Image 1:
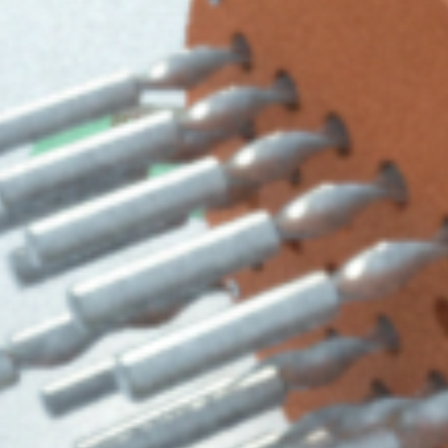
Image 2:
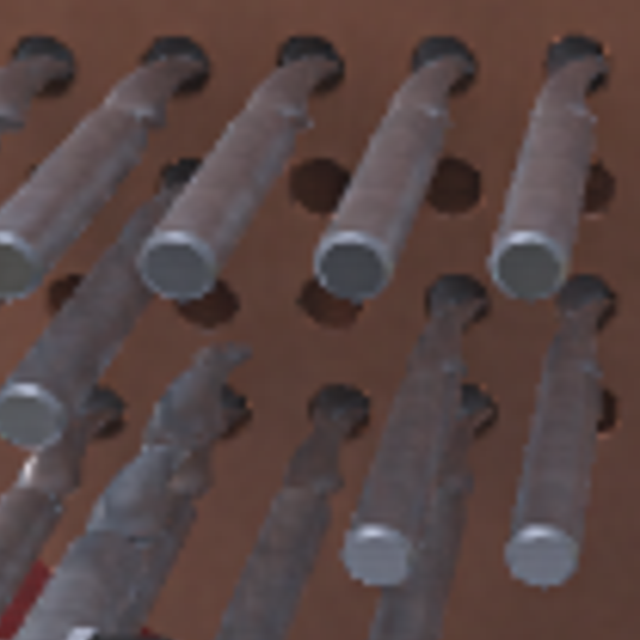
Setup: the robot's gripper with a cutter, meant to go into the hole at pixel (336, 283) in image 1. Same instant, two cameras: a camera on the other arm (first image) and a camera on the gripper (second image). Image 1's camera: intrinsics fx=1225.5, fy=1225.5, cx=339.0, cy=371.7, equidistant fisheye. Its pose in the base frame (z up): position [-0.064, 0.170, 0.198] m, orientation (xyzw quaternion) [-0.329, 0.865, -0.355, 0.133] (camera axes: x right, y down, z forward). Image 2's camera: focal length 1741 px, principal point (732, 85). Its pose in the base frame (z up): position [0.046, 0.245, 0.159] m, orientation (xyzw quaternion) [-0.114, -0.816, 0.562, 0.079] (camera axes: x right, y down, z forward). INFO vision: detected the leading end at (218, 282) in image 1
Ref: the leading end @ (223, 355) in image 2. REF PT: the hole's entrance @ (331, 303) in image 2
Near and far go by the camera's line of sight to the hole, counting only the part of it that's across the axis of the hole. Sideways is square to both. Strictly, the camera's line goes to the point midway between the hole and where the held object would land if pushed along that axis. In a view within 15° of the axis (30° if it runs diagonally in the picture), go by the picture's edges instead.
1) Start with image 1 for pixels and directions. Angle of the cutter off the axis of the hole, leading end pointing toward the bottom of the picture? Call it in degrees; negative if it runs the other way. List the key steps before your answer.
Leading end at (218, 282)
30 mm back along its center line: (57, 346)
If it were straight, that would be at (57, 348)
The difference has a component of 2.0 px toward the top of the picture
At about 6.15 px/mm, that's 2.0 / 6.15 = 0.3 mm
Its back end leans asin(0.3 / 30) = 1° that way, so its leading end points toward the bottom of the picture
Answer: 1
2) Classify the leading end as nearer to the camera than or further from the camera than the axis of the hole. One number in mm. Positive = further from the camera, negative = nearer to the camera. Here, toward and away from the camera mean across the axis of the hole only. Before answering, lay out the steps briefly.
Image 1: leading end at (218, 282), hole at (336, 283)
Image 2: leading end at (223, 355), hole at (331, 303)
Let g be the gap along the axis, d the offset away from image 1's camera, and s the offset downward in image 1
s ≈ -7.9 mm
In image 1 it looks 18.3 mm out along the axis: 0.92 g + 0.4 d + 0.01 s = 18.3
In image 2 it looks 9.8 mm out along the axis: 0.51 g + 0.81 d + 0.28 s = 9.8
Solving: g = 18.6 mm, d = 3.1 mm
Answer: 3.1
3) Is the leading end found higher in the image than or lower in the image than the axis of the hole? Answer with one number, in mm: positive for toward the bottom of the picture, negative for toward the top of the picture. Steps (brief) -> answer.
Leading end at (218, 282), hole at (336, 283)
Gap along the axis ≈ 18.7 mm
Pushed straight in, it lands at (313, 244)
Its miss has a component of 45.1 px toward the top of the picture
Scale that way ≈ 5.74 px/mm
Offset = 45.1 / 5.74 = 7.9 mm
Answer: -7.9
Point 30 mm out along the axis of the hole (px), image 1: (182, 348)
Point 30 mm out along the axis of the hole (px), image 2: (270, 437)
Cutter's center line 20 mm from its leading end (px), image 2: (168, 452)
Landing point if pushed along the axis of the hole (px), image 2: (265, 278)
